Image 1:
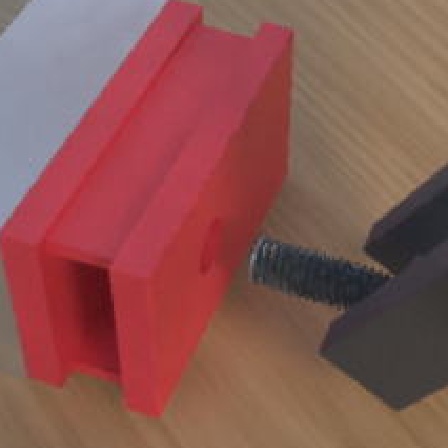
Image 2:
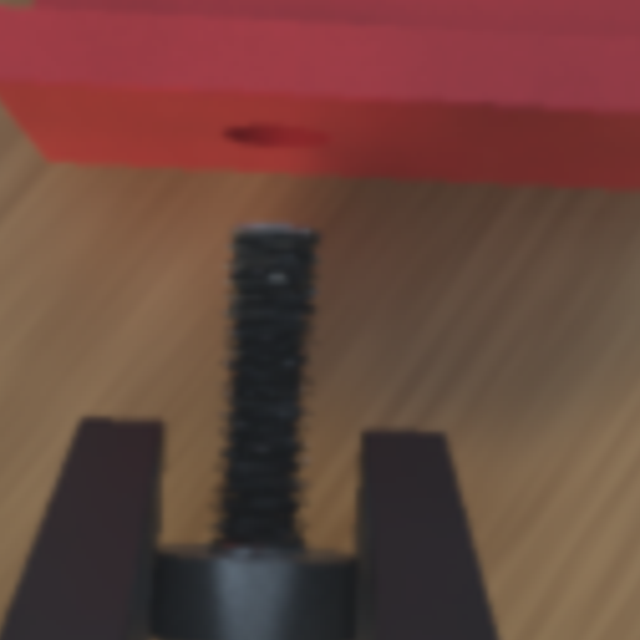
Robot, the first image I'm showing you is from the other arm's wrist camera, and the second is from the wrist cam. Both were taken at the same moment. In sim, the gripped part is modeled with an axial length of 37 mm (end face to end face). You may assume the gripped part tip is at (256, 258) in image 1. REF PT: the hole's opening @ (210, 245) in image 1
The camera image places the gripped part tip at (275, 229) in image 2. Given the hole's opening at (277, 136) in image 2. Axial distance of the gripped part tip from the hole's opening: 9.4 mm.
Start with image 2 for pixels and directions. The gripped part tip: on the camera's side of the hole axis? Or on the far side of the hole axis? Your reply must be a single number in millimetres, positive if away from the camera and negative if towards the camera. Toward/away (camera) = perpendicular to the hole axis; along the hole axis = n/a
0
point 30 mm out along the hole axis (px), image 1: (358, 288)
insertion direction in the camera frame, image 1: [-0.95, -0.28, 0.17]
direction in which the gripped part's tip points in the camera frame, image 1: [-0.94, -0.28, 0.17]
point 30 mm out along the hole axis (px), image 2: (260, 449)
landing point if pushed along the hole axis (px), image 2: (280, 137)
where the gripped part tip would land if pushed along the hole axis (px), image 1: (211, 245)
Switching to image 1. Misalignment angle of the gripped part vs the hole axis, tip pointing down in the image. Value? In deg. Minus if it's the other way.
0
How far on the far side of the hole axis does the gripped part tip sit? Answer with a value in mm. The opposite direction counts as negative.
0
